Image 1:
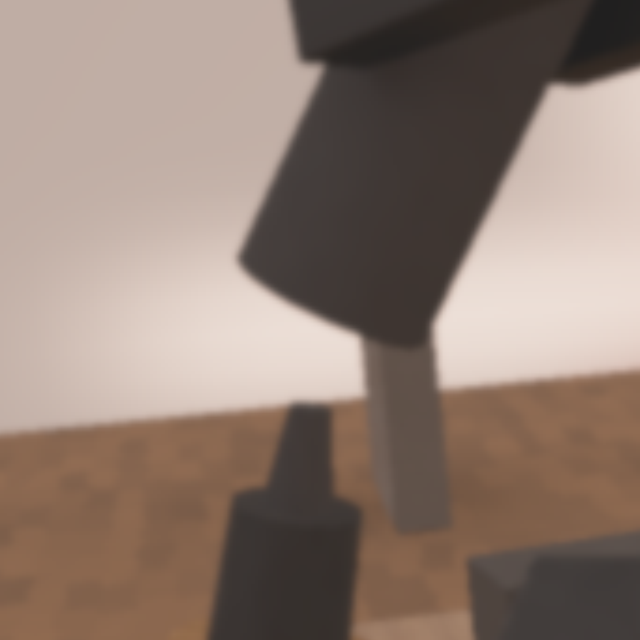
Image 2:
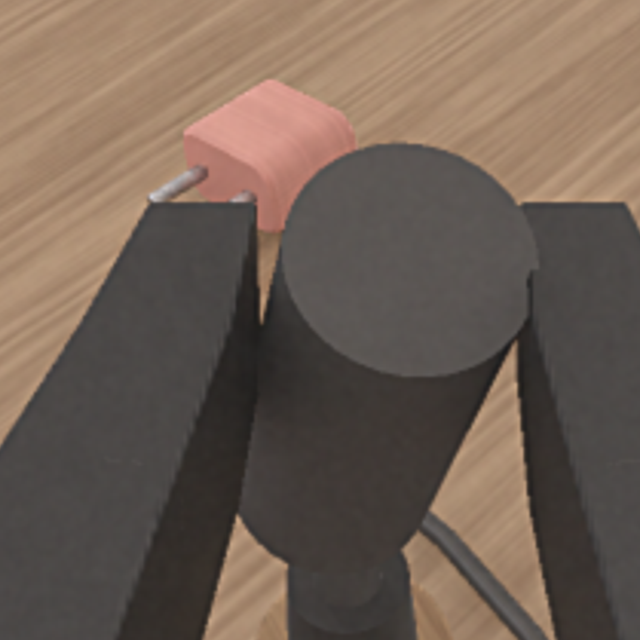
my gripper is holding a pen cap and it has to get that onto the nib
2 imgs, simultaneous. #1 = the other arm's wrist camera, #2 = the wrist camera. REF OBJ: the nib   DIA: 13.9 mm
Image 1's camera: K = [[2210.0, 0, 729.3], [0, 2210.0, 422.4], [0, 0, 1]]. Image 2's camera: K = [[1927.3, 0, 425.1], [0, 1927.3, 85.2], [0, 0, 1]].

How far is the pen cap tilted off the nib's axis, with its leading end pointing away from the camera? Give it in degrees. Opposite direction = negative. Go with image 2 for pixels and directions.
14.2

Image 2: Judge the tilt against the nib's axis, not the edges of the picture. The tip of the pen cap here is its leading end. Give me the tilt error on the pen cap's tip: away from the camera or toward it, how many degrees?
Away from the camera, 14.2°

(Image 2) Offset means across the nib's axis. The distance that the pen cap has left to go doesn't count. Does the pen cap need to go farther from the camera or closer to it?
Farther from the camera, by 1 mm.

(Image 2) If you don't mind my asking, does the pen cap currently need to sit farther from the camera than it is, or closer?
farther

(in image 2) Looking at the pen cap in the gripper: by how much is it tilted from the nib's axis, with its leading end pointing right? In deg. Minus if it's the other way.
-9.2

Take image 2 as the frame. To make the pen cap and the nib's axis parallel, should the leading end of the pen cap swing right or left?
right

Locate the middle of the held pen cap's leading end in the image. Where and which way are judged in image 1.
(330, 302)

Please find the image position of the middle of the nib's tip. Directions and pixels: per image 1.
(311, 406)

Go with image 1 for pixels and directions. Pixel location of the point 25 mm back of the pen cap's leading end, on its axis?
(445, 58)

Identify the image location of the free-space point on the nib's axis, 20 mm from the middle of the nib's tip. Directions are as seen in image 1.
(339, 197)

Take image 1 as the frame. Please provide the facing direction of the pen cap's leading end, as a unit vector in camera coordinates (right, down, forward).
[-0.45, 0.88, 0.18]

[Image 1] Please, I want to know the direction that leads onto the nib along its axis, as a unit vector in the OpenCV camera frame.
[-0.17, 0.96, 0.22]

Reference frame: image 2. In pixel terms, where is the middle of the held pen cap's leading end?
(330, 474)

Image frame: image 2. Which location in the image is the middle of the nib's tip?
(343, 523)

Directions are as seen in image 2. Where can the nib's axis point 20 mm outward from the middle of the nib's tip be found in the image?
(334, 401)

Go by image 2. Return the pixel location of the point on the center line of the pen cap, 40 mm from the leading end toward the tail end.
(400, 286)

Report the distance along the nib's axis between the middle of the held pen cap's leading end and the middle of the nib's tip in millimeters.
10 mm

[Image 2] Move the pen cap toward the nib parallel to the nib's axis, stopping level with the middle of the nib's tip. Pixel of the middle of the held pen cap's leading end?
(336, 536)

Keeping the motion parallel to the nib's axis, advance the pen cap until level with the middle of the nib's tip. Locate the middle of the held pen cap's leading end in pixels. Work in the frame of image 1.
(316, 410)
